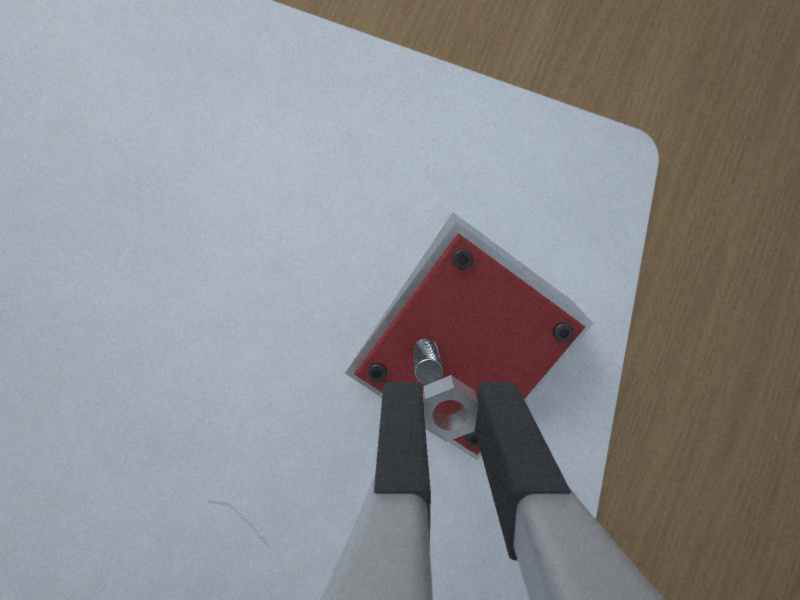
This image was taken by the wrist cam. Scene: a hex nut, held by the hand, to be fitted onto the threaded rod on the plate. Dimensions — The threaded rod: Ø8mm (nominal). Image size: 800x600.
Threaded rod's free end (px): (428,372)
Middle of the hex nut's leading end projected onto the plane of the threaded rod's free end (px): (443,382)
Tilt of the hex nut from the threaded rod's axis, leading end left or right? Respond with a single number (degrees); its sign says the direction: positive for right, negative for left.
1
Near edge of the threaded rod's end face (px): (426,359)
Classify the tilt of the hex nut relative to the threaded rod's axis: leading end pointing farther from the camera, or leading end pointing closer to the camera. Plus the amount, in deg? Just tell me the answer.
Closer, 4°
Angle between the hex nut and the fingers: 0°
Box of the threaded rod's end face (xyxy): [415, 359, 442, 385]
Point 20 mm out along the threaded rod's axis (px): (433,405)
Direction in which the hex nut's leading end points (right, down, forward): [0.01, -0.29, 0.96]
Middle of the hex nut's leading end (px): (447,400)
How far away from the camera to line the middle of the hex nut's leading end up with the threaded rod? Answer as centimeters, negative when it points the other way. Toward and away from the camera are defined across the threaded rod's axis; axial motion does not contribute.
-0.4
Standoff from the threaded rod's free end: 1.1 cm
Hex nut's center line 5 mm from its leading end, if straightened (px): (449,410)
